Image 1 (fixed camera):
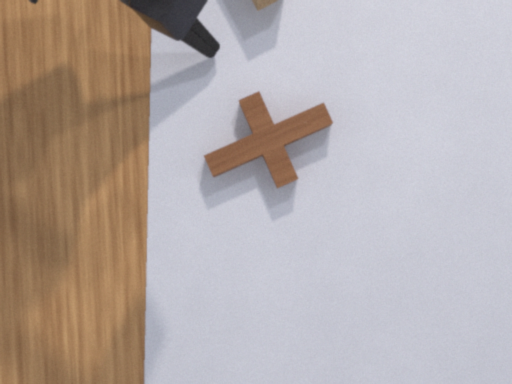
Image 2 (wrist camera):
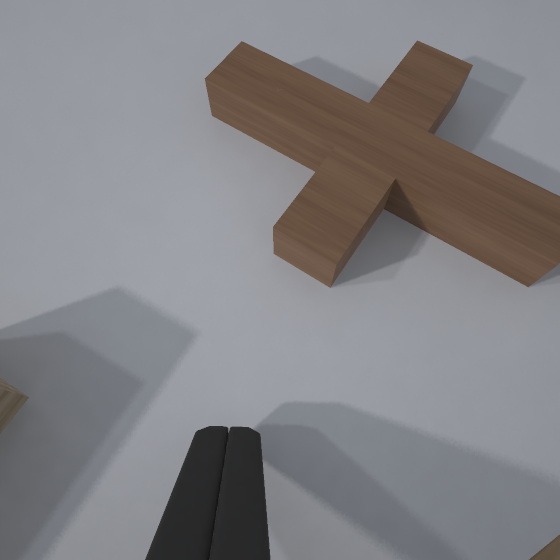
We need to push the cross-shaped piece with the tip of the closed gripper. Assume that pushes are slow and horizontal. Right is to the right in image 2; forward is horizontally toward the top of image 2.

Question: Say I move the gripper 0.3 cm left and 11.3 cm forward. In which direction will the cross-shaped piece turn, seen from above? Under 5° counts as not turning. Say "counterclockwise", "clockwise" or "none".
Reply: clockwise
